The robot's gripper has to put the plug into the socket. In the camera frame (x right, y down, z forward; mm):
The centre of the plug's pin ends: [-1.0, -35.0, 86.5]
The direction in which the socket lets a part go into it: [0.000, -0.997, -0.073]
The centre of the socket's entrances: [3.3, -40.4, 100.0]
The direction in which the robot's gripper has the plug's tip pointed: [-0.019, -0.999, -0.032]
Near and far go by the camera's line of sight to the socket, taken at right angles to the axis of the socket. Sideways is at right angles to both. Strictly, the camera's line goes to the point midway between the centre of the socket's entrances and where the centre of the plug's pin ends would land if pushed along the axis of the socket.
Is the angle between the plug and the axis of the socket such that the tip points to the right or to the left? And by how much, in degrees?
Left, 1°

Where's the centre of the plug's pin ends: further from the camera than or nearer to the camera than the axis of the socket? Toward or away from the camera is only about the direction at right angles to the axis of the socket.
Nearer

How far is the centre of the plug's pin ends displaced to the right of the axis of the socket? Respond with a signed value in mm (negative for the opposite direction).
-4.1

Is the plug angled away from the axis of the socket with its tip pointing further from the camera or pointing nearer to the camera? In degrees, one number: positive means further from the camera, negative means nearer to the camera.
2
